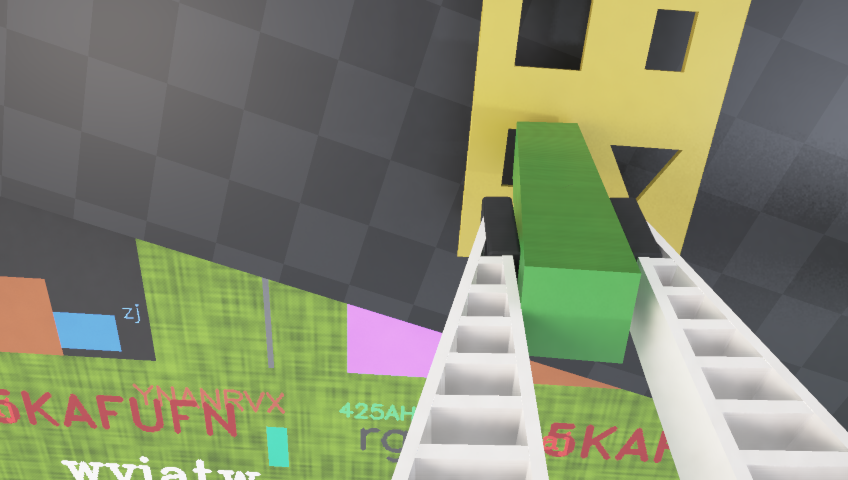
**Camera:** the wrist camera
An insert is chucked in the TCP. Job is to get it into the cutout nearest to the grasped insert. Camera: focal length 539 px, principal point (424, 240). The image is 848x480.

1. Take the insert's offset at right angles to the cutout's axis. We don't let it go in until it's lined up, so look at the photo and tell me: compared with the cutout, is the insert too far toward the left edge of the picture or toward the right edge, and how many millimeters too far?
Toward the right edge, 3.1 mm

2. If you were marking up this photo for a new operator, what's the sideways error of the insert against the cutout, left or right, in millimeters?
Right, 3.1 mm

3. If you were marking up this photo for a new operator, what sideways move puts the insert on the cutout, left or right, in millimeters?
Left, 3.1 mm

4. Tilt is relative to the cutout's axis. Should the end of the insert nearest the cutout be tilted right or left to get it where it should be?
left

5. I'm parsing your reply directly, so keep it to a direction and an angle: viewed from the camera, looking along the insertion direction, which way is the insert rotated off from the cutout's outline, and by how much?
counterclockwise 4°

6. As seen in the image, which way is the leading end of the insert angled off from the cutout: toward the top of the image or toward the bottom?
top

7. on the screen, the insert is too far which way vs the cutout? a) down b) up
b

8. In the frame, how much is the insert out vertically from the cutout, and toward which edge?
4.9 mm, toward the top edge
